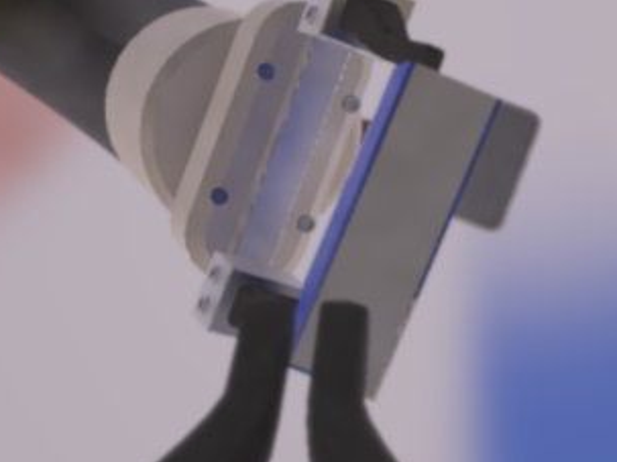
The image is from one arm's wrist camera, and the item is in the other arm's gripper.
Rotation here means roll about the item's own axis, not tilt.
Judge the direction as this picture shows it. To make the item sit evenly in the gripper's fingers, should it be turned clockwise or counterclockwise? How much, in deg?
2° counterclockwise

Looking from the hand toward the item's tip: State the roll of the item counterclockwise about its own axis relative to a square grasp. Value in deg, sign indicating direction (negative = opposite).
2
